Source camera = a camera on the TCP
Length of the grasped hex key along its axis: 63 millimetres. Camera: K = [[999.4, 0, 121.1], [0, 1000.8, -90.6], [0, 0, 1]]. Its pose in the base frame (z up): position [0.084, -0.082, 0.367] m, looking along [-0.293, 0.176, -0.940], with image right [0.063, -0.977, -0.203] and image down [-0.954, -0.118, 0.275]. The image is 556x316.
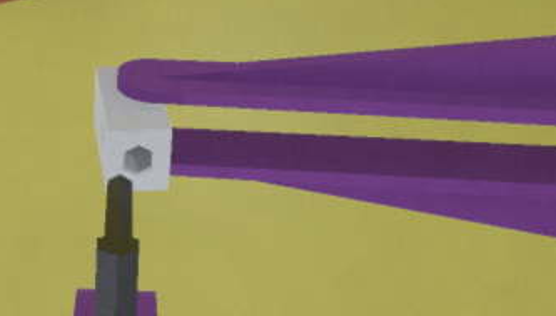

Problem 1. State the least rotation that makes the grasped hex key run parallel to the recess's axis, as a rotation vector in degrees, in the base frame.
[8, -8, -3]
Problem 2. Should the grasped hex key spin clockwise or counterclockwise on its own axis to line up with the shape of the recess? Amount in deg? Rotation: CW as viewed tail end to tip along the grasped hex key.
0 degrees
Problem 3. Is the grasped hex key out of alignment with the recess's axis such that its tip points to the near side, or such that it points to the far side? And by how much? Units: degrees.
10 degrees to the far side
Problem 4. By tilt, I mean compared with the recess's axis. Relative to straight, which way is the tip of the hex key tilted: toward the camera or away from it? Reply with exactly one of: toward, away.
away
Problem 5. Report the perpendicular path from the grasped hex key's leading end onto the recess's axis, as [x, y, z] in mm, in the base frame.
[0.3, -3.7, -1.2]
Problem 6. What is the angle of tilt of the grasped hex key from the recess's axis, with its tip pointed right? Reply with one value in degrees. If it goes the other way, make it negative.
5
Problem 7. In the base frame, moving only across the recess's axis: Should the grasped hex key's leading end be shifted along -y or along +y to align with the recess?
-y
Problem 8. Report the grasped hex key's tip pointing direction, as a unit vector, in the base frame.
[-0.15, 0.18, -0.97]
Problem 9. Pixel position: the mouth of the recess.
(138, 160)
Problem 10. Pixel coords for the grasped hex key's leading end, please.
(119, 187)
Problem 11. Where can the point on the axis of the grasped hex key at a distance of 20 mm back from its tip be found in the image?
(117, 248)
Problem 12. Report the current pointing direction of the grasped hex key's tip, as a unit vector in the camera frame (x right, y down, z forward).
[0.01, -0.15, 0.99]
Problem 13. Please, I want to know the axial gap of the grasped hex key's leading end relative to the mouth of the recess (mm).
7.3
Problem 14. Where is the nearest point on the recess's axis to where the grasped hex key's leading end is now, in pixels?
(144, 185)
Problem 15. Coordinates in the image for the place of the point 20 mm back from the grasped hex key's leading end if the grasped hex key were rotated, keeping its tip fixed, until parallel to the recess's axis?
(135, 269)
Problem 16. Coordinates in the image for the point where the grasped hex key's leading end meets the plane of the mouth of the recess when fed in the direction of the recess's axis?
(115, 162)
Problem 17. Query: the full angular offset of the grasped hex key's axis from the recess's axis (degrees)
12
